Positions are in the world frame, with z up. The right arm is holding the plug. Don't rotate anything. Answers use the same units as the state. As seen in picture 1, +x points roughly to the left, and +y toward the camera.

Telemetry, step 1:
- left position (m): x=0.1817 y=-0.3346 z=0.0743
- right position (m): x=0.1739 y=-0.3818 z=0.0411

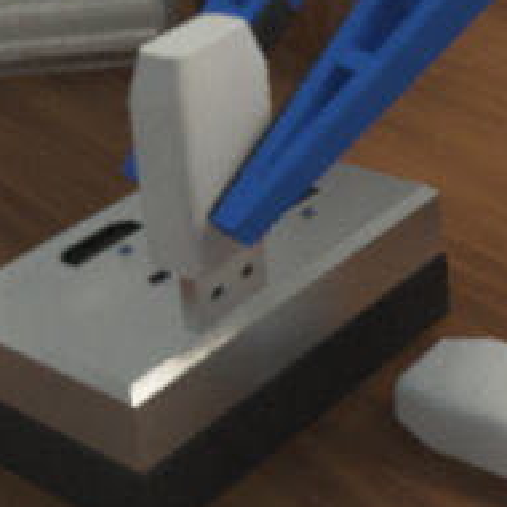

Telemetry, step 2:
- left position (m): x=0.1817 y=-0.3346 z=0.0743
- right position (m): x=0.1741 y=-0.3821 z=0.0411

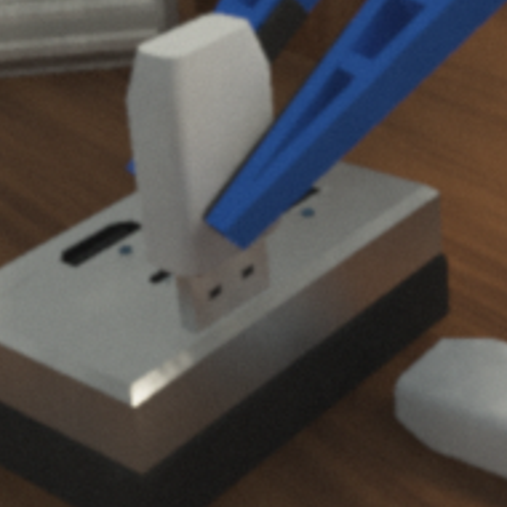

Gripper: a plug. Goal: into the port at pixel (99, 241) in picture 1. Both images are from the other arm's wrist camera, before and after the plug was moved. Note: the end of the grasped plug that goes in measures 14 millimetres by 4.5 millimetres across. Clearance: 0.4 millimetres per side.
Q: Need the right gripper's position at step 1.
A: x=0.1739 y=-0.3818 z=0.0411

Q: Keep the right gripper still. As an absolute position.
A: x=0.1741 y=-0.3821 z=0.0411
